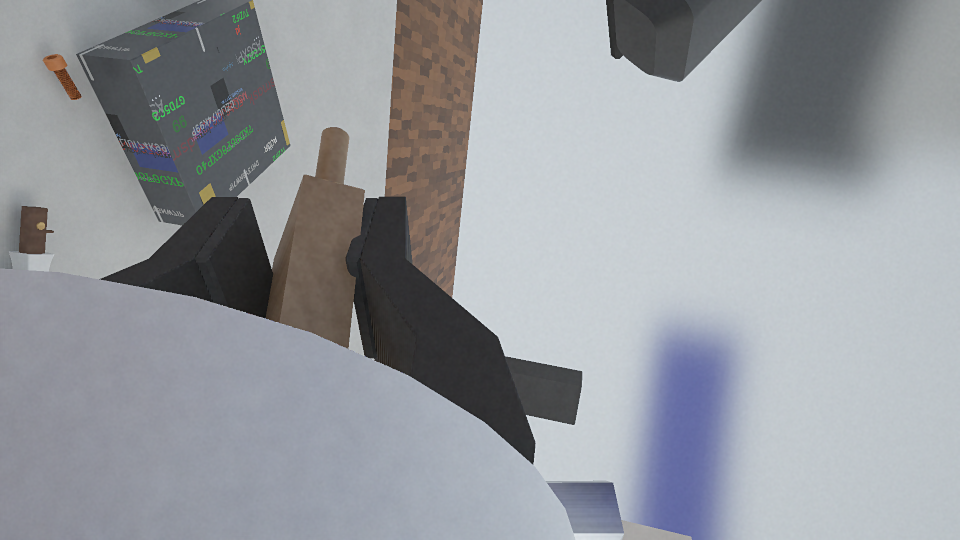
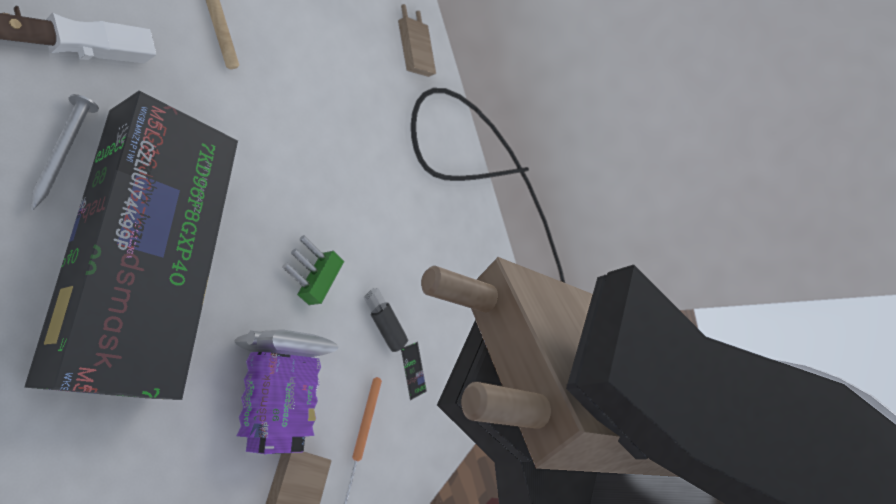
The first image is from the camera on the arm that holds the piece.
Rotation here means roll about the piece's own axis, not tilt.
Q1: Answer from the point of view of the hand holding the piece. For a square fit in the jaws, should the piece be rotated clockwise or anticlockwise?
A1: anticlockwise
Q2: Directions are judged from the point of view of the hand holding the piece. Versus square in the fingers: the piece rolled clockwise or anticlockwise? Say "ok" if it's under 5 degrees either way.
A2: clockwise
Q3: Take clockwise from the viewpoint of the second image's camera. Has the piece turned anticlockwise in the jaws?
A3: yes
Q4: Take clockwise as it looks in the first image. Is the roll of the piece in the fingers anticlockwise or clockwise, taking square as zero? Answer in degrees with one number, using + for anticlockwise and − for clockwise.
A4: -27
